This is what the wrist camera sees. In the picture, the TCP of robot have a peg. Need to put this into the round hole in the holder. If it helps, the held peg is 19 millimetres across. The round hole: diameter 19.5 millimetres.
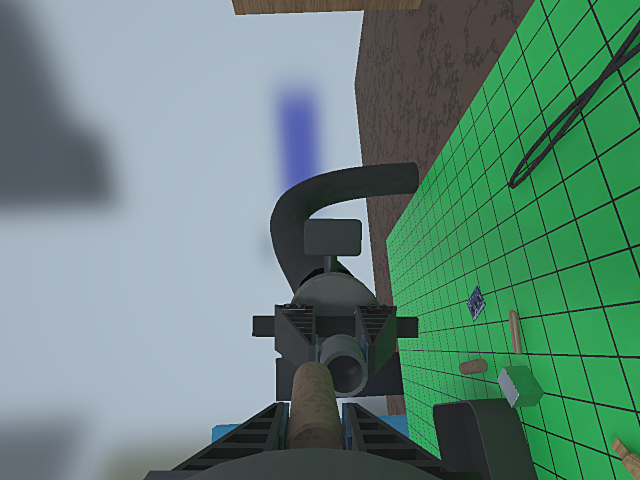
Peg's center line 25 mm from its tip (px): (313, 402)
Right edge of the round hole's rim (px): (363, 372)
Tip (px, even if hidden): (312, 380)
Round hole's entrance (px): (344, 374)
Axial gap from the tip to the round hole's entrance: 4.7 mm
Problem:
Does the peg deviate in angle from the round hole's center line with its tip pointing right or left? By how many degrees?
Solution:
2° left
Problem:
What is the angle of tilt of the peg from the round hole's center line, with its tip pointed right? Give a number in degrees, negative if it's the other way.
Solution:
-2
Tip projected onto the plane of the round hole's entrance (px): (313, 376)
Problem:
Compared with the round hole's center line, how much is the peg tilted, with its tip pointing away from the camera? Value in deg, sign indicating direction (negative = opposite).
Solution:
4
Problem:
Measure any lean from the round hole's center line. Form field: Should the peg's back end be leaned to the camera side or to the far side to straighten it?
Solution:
The back end should be leaned 4° to the far side.
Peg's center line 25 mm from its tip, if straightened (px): (312, 406)
